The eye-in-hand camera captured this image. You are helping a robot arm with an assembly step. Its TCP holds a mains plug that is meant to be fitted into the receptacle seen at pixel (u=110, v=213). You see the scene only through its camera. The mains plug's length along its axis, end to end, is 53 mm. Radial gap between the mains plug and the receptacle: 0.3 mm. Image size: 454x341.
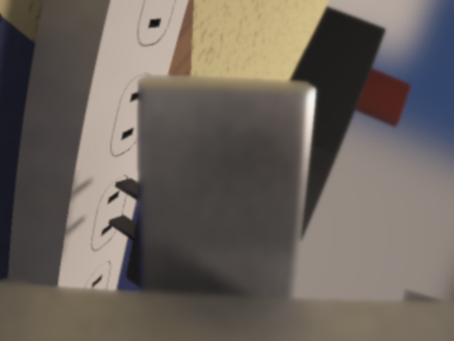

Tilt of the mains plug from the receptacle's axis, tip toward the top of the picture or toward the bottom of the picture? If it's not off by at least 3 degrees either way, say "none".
up
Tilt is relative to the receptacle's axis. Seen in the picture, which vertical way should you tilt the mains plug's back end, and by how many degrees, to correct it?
Up, 8°
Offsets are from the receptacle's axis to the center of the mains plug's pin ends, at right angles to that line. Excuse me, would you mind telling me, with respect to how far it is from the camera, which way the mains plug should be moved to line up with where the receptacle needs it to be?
Farther from the camera
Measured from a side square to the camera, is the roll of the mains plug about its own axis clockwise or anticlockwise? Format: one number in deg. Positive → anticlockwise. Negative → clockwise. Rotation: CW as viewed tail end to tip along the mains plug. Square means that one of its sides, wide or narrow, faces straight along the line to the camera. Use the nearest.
35
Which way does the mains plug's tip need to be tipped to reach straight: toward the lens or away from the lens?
Toward the lens, by 16°.
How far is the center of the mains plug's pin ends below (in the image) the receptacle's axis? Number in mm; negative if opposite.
-4.9
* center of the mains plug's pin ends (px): (118, 200)
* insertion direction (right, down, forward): [-0.91, -0.39, 0.15]
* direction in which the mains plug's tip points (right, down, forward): [-0.78, -0.47, 0.41]
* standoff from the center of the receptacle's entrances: 8.1 mm
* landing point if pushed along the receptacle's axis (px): (95, 190)
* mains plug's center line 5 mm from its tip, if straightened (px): (132, 206)
